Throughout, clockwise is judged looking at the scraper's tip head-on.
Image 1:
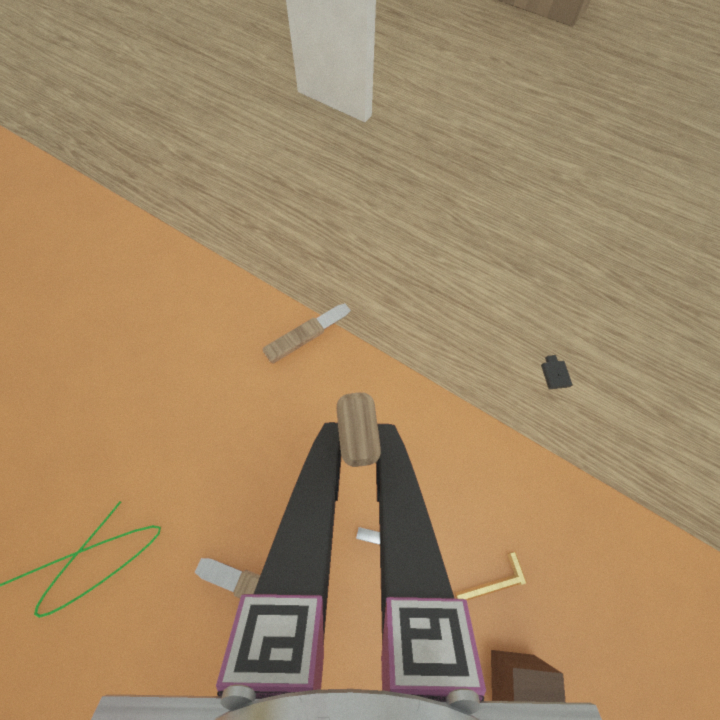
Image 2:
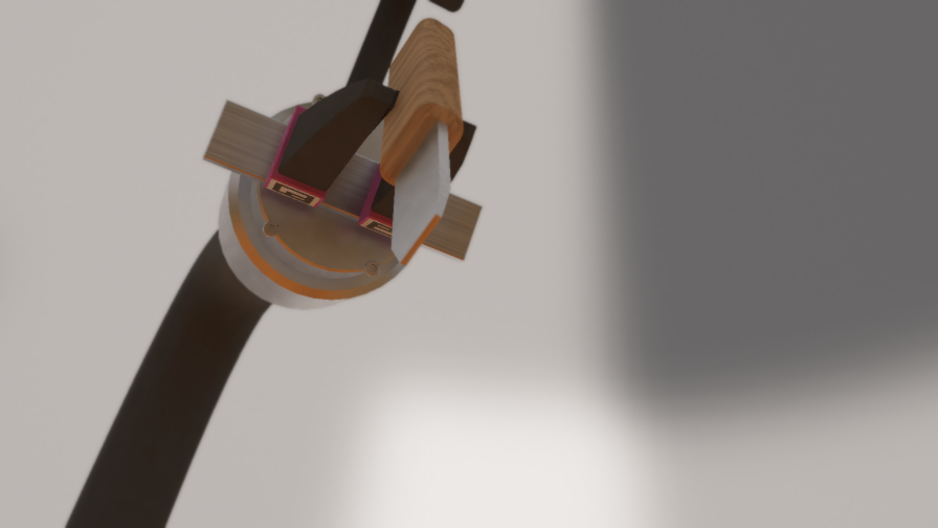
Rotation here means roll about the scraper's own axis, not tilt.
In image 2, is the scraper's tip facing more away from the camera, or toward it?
toward
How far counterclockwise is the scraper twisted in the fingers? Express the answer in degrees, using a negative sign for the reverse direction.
-8.6
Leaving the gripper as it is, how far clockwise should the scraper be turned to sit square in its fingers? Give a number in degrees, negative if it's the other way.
-8.6
